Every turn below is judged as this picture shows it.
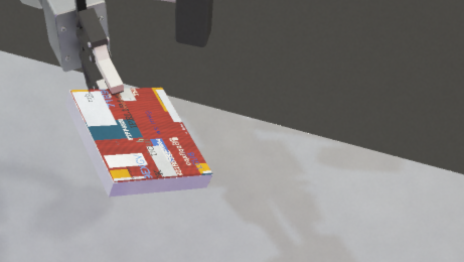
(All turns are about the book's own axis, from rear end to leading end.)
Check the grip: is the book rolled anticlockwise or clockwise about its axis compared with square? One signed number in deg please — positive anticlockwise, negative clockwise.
-20
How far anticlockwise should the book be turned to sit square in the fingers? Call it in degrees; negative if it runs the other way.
20
